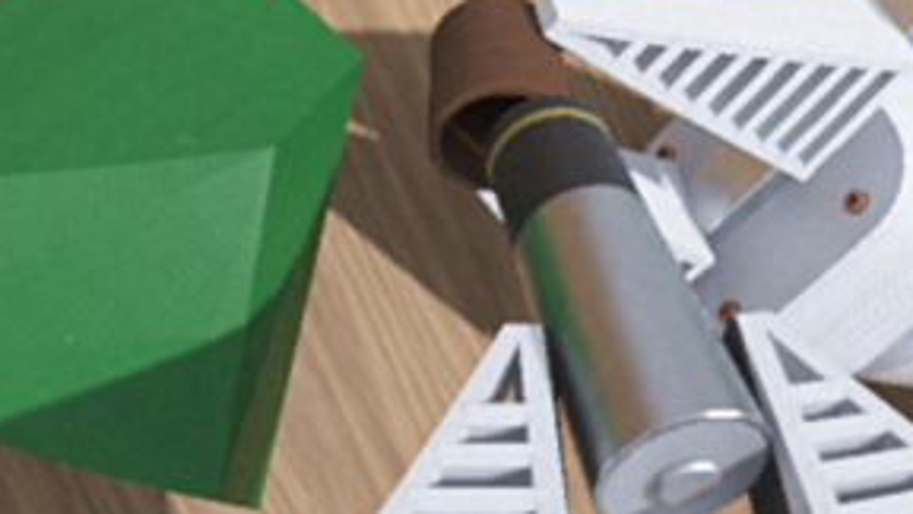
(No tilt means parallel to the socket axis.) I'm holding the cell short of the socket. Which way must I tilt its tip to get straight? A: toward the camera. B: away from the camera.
A
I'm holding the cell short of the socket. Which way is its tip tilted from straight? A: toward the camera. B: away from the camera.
B
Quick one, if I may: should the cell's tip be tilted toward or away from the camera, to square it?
Toward
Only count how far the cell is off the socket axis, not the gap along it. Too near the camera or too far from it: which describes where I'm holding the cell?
Too near the camera.
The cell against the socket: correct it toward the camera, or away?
away
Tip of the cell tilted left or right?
Left
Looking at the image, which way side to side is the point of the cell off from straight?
Left
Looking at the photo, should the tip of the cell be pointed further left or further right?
It should be pointed further right.
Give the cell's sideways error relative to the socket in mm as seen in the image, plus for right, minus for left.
+6 mm
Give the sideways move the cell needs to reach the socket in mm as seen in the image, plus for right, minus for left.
-6 mm
